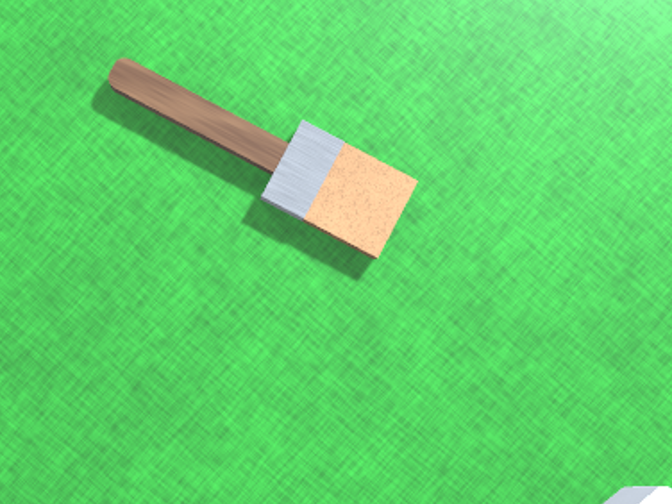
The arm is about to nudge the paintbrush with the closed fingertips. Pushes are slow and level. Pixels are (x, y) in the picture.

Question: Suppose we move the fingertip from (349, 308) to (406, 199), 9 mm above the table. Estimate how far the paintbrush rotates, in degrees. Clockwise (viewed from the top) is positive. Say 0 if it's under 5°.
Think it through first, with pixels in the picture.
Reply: In the picture, it goes mostly up.
The center of mass is at (282, 160).
The push's line passes right of the center of mass.
Pushing up, right of the center of mass, turns it counterclockwise.
Answer: -26
